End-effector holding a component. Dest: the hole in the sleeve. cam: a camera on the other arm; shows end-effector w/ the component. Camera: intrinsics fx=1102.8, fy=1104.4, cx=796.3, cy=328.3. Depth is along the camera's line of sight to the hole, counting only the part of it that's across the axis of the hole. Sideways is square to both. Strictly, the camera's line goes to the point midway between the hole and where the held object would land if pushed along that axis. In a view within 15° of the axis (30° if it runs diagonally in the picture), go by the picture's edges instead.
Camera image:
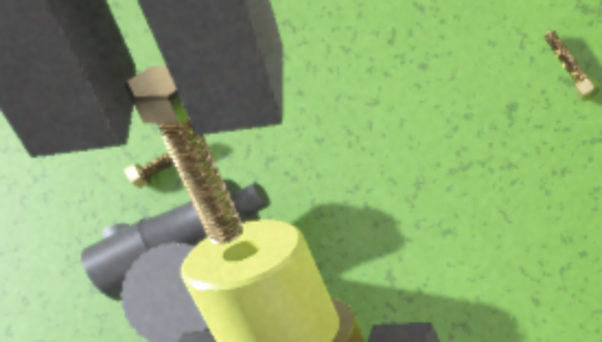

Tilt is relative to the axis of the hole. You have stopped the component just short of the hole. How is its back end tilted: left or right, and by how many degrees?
Right, 2°

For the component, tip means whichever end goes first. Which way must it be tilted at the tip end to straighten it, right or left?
right

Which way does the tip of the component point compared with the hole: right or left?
Left

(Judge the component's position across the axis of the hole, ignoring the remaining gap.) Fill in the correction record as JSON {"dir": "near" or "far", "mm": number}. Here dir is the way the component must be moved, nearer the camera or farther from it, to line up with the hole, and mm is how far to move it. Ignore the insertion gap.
{"dir": "far", "mm": 4.0}

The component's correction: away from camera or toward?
Away from the camera.

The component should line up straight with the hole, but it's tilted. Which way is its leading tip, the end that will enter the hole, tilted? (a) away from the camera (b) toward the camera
a
